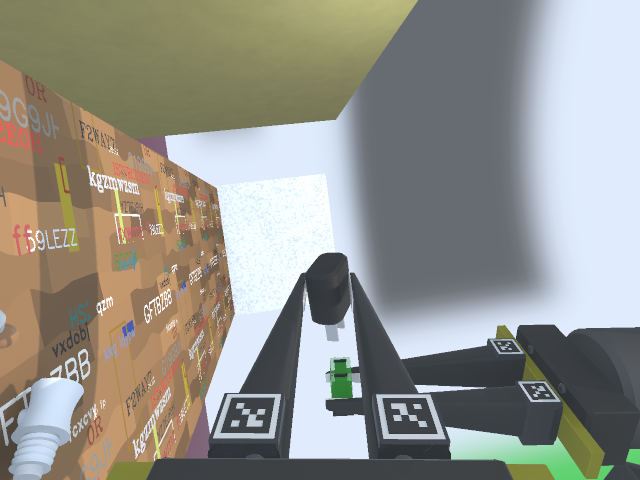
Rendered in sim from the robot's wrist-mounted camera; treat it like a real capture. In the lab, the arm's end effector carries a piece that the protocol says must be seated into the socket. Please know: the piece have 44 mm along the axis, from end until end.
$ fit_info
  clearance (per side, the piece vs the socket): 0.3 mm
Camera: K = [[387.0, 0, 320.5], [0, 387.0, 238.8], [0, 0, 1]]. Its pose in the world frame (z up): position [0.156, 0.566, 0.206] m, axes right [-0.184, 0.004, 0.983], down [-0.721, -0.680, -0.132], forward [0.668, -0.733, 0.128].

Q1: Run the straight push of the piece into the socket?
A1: Not yet. Tilt the piece's rear end 4° to the right, pivoting on its tip. Turn it 18° anticlockwise, as seen from its rear end. Shift the piece 1 mm to the right and 2 mm nearer to the camera. Then guide it straight in.
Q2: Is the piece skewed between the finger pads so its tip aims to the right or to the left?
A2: Right
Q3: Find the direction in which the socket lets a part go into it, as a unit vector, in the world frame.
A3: [-0.46, -0.89, -0.01]
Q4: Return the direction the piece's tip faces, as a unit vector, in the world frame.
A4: [-0.46, -0.88, 0.06]
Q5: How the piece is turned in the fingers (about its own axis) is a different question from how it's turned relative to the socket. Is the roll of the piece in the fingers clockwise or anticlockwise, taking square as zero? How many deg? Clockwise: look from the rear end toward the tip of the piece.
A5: Clockwise, 18°
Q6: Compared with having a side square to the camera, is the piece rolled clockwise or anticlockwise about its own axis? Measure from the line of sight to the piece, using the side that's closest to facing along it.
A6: Clockwise
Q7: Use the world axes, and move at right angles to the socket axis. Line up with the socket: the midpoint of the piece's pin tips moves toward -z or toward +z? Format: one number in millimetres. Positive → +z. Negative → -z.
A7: 1
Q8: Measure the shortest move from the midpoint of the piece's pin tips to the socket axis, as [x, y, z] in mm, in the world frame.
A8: [-1.5, 0.8, 0.7]
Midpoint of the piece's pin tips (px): (336, 334)
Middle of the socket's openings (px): (340, 367)
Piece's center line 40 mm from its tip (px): (327, 270)
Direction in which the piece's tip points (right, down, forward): [0.14, 0.93, 0.34]
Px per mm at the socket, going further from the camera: 1.1
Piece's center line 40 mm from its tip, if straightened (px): (332, 270)
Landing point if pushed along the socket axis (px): (338, 366)
